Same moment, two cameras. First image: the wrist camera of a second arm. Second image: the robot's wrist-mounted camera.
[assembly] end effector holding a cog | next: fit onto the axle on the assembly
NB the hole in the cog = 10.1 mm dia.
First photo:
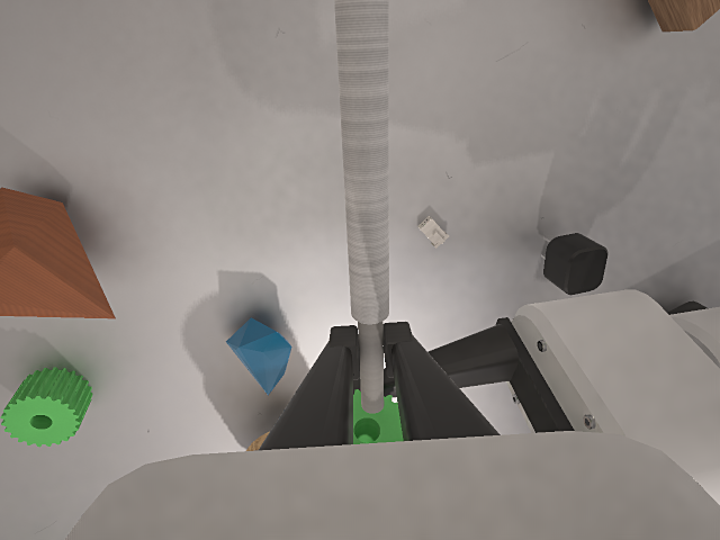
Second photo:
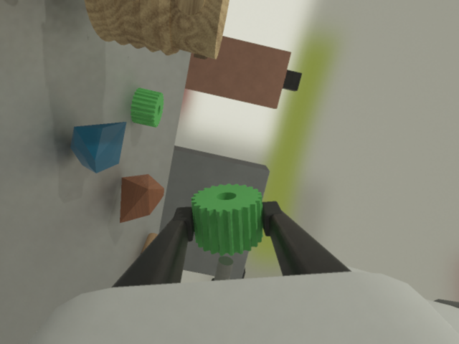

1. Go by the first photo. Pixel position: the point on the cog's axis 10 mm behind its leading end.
(366, 442)
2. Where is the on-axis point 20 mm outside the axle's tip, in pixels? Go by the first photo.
(373, 442)
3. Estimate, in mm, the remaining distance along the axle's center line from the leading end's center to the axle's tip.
14 mm
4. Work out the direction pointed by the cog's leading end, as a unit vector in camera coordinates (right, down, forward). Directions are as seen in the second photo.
[0.06, 0.95, 0.30]
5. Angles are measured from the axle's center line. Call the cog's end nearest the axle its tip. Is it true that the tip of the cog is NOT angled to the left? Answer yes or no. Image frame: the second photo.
yes
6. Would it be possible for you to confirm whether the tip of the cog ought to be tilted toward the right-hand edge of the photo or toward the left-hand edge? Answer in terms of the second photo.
It ought to be tilted toward the left-hand edge.
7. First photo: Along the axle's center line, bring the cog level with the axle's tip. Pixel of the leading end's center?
(366, 404)
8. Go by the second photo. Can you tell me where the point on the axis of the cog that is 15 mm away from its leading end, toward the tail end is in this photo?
(227, 210)
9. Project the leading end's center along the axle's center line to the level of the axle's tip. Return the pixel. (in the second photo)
(224, 257)
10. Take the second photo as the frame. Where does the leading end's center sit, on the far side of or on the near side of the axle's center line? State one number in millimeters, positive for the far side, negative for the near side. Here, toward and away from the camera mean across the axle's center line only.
2
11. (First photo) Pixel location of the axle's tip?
(372, 404)
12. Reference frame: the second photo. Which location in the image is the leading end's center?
(229, 235)
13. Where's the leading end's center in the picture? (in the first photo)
(367, 430)
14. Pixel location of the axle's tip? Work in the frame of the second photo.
(225, 260)
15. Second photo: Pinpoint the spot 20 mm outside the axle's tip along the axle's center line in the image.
(233, 227)
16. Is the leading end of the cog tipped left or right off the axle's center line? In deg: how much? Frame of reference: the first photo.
2 degrees right
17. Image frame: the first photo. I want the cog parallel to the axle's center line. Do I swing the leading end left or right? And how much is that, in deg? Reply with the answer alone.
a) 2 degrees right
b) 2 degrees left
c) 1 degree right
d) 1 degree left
b
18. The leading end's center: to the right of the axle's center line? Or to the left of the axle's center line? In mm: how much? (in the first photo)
2 mm left
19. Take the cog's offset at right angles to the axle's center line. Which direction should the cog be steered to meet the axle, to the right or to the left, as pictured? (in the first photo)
It should be steered to the right.
